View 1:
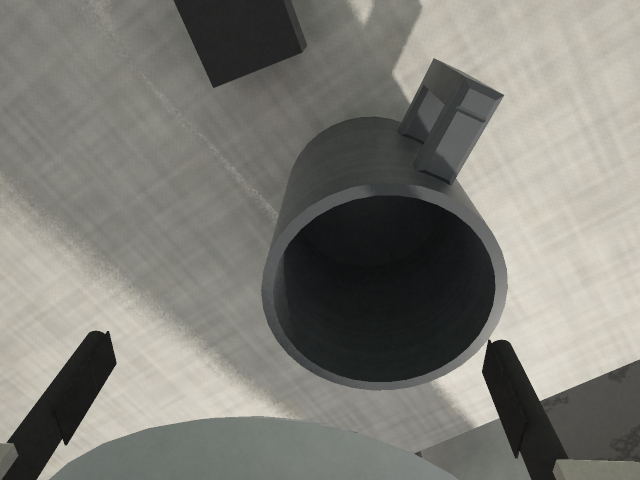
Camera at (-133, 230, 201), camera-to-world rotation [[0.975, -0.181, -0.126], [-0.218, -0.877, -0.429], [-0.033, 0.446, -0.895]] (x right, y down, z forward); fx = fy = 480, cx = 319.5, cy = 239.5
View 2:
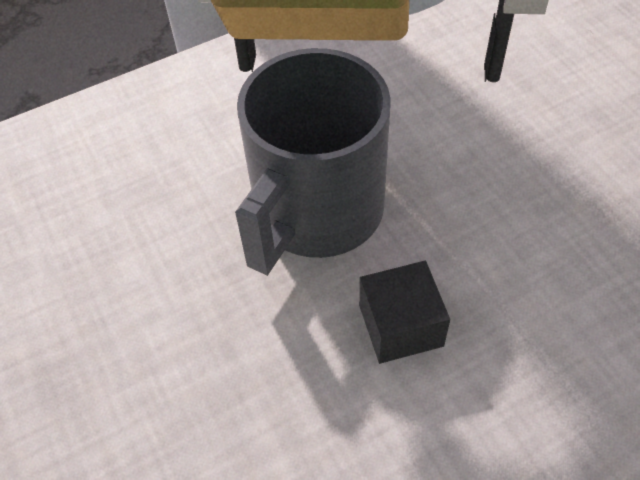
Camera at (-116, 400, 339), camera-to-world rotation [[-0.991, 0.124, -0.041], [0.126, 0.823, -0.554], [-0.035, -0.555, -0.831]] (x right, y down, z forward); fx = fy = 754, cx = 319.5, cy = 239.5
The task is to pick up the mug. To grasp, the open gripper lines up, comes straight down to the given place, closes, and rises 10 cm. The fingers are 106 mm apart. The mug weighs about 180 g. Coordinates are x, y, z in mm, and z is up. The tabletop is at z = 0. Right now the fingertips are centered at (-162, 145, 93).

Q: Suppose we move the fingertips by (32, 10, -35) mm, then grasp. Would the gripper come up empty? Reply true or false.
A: false

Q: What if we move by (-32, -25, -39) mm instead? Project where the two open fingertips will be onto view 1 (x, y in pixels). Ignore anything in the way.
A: (103, 345) and (375, 351)

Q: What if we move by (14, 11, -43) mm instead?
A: (188, 239) and (489, 244)

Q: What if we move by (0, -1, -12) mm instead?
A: (131, 325) and (474, 332)

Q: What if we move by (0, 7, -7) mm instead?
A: (113, 313) and (476, 320)

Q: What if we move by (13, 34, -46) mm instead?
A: (165, 177) and (480, 181)
